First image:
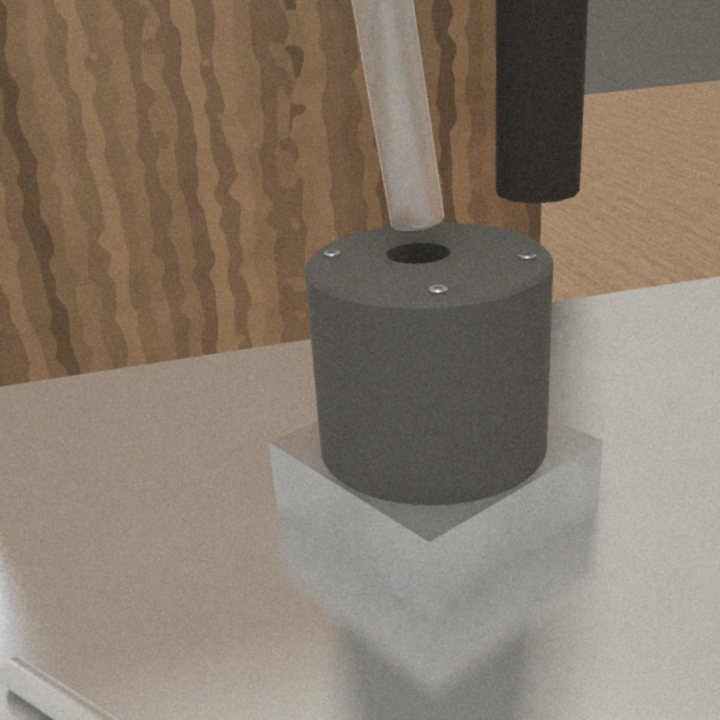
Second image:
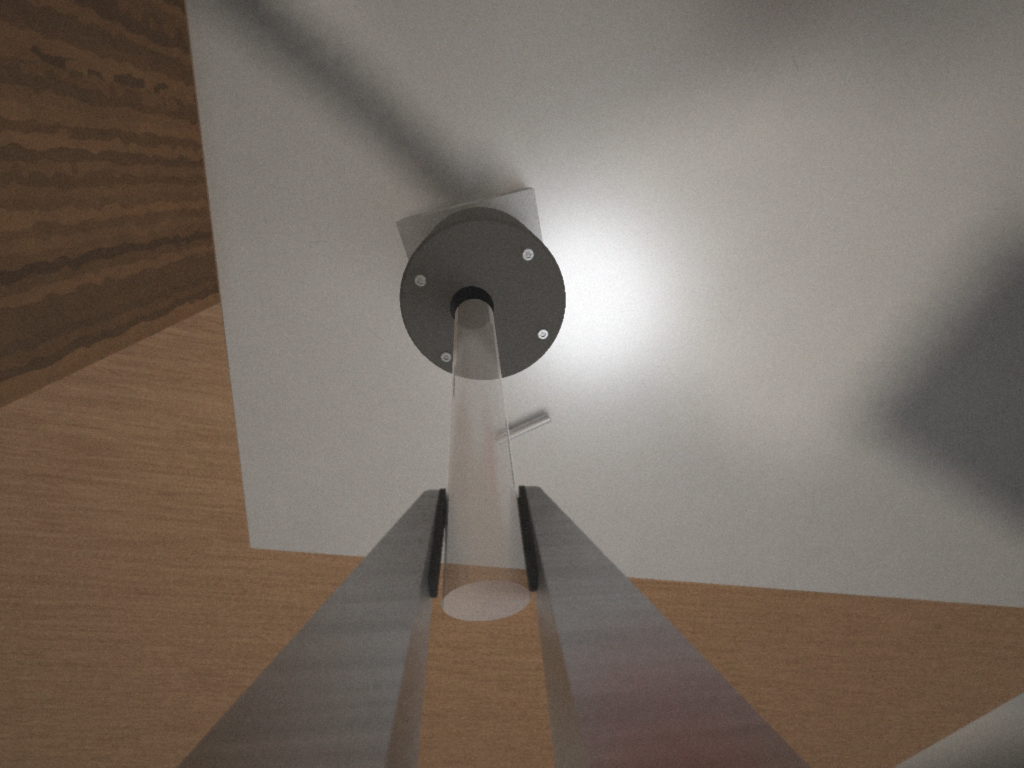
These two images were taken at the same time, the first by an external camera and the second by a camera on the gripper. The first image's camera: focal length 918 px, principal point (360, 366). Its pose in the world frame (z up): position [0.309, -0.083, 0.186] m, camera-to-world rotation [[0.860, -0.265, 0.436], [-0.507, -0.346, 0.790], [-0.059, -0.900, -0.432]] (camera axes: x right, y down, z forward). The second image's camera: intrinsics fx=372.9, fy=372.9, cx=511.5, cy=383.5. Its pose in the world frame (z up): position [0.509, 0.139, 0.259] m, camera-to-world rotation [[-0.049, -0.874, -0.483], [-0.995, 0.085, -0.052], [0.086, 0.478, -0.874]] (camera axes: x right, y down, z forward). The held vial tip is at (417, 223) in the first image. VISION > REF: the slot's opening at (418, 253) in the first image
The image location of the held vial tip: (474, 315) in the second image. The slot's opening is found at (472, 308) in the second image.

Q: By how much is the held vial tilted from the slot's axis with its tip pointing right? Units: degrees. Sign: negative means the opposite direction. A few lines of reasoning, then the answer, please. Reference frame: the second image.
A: Tip at (474, 315)
50 mm back along its center line: (477, 385)
If it were straight, that would be at (473, 366)
The difference has a component of 3.8 px right
At about 3.15 px/mm, that's 3.8 / 3.15 = 1.2 mm
Its rear end leans asin(1.2 / 50) = 1° that way, so its tip points left
Final answer: -1

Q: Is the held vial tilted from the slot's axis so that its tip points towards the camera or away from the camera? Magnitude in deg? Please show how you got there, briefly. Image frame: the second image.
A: If it were straight, the held vial would be seen about 18° from end-on
It's seen about 27° from end-on
Its rear end leans 27 - 18 = 9° away from the camera, so its tip points towards the camera
Final answer: 9° towards
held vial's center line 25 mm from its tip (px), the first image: (405, 143)
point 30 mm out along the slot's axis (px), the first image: (414, 156)
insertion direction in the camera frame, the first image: [0.06, 0.90, 0.43]
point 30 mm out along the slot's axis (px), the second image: (471, 331)
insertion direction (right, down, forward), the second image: [-0.09, -0.48, 0.87]
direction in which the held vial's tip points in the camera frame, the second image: [-0.10, -0.60, 0.79]
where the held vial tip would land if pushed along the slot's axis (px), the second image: (474, 308)
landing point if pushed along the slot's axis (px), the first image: (418, 253)

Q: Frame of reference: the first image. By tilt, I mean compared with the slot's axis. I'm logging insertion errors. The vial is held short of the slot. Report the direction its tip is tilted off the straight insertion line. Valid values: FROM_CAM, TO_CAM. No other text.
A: FROM_CAM
